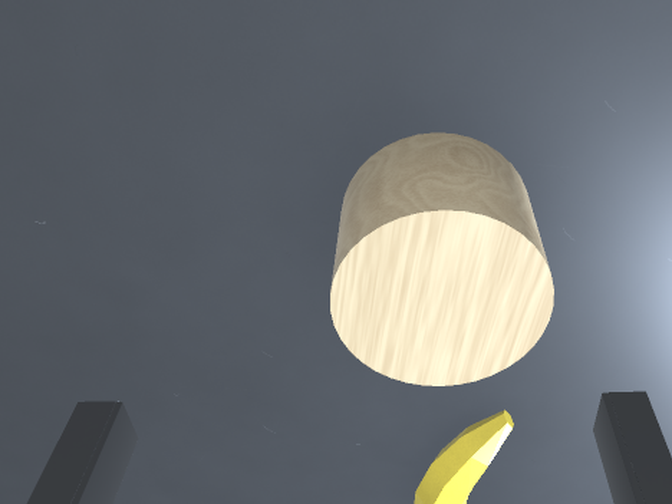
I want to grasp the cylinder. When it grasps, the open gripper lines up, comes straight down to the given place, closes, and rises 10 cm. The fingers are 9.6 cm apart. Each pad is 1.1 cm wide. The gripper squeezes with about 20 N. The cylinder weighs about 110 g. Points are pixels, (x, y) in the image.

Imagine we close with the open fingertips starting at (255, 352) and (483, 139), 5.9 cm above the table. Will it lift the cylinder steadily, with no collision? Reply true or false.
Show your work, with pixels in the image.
Way in: clear.
Between the pads: nothing. They close 0.9 cm short of it.
Answer: false
